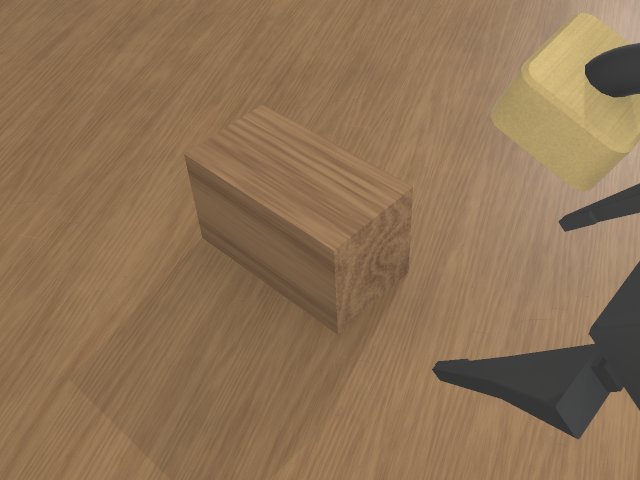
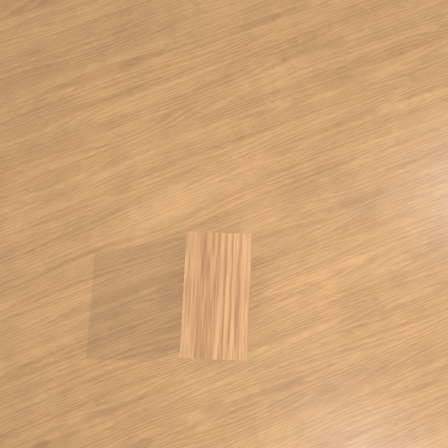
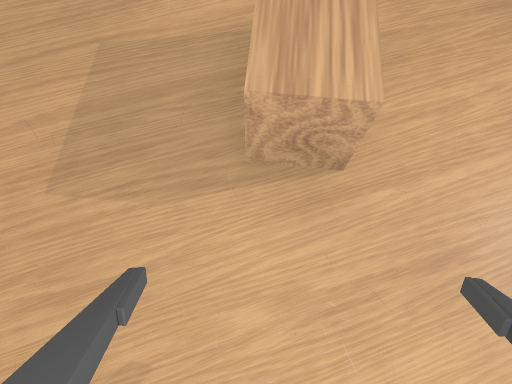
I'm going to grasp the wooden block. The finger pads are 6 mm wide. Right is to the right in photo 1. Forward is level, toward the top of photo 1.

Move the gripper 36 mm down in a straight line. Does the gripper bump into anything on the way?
No
